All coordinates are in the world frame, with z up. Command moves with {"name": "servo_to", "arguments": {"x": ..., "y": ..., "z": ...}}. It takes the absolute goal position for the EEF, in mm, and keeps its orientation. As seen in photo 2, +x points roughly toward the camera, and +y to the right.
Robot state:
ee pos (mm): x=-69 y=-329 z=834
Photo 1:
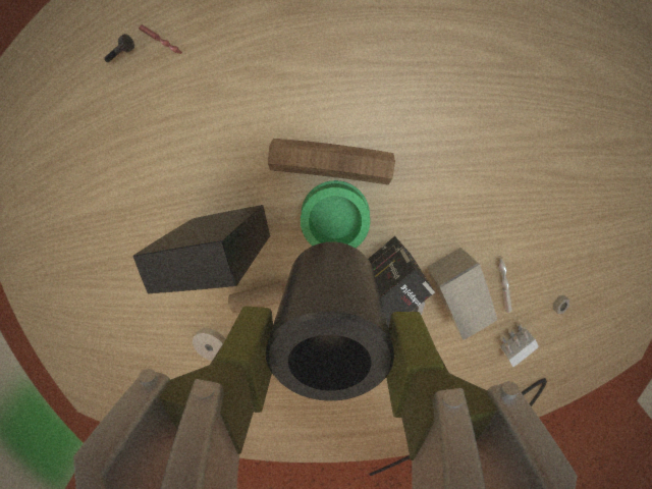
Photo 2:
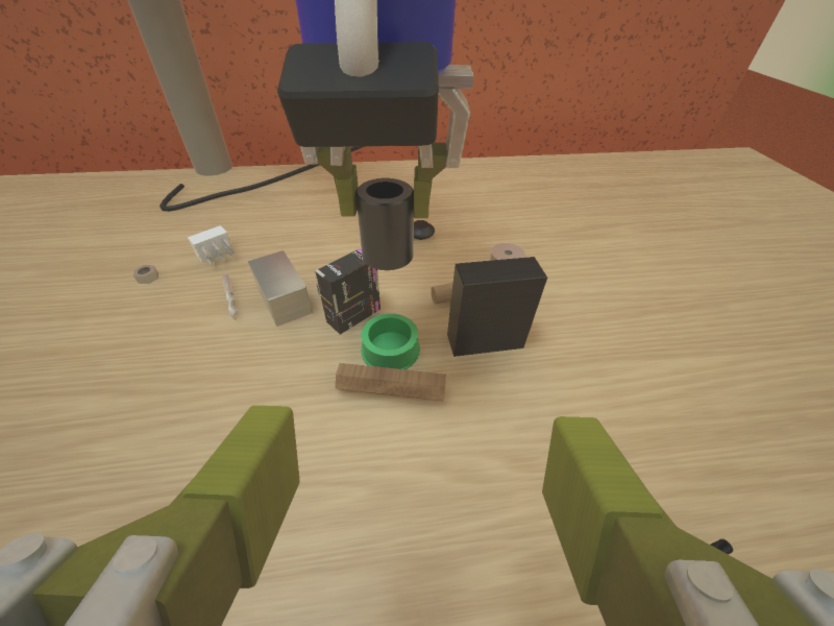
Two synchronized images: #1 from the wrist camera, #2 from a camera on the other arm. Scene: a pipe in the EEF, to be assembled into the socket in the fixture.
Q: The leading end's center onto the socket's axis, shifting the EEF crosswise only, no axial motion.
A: {"name": "servo_to", "arguments": {"x": -65, "y": -330, "z": 834}}

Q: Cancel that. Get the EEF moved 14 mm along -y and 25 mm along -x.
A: {"name": "servo_to", "arguments": {"x": -94, "y": -343, "z": 834}}
